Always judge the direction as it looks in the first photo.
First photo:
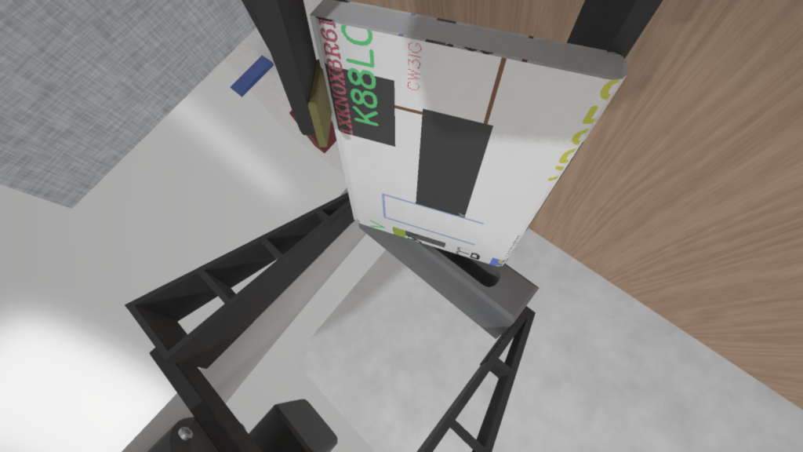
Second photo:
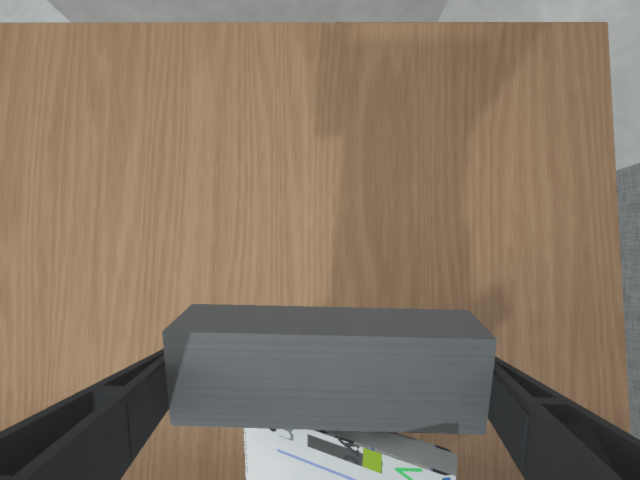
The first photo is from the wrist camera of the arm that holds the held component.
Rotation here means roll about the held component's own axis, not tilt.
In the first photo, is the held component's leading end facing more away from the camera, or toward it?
away
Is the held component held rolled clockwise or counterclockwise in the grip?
clockwise
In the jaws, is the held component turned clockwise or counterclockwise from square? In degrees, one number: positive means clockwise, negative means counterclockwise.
20
